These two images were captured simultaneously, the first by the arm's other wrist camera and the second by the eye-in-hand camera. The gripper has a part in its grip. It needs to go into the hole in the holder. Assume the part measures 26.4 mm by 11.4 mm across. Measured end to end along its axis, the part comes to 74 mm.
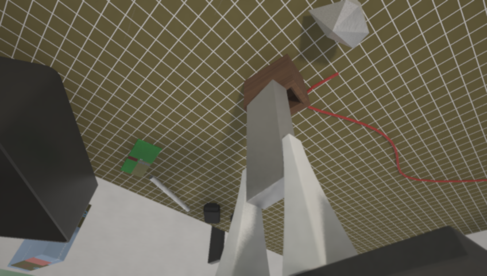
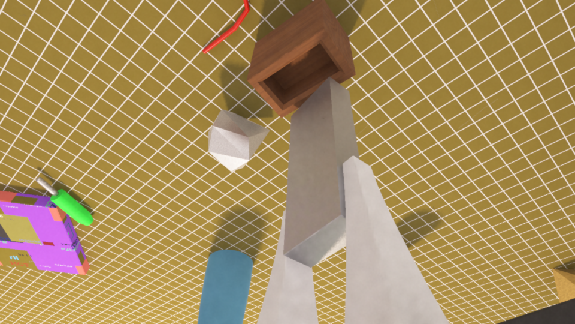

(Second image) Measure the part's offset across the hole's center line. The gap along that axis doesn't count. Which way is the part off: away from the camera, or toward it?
away
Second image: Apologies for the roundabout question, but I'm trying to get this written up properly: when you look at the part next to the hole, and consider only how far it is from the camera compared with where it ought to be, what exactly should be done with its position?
Move it closer to the camera
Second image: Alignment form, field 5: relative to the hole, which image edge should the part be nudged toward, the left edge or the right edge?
Left edge
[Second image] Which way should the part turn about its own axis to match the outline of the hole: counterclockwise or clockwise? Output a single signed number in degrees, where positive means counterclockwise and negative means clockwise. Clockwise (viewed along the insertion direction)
-16.1
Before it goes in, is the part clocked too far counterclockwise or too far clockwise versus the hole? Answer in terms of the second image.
counterclockwise
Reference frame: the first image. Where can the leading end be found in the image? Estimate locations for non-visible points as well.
(265, 97)
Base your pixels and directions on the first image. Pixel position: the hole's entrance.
(276, 107)
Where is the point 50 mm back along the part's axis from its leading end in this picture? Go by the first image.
(270, 154)
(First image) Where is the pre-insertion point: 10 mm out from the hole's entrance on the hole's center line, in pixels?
(278, 116)
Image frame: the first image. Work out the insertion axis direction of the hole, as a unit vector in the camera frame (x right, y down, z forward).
[0.01, -0.71, 0.70]
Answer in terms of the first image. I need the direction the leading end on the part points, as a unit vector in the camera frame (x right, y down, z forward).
[0.01, -0.71, 0.70]
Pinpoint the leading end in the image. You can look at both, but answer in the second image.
(319, 103)
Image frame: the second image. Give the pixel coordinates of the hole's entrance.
(300, 77)
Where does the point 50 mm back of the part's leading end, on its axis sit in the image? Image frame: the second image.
(322, 185)
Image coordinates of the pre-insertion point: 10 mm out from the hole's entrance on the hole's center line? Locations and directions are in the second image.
(300, 90)
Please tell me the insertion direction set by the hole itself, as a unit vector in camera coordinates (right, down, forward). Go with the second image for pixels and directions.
[0.04, -0.69, 0.73]
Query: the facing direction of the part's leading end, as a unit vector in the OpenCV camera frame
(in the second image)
[0.04, -0.69, 0.73]
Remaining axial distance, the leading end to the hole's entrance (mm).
3.2 mm
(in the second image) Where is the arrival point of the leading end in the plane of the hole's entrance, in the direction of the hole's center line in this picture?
(319, 99)
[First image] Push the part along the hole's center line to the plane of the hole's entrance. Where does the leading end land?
(265, 94)
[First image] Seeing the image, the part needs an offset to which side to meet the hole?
The right
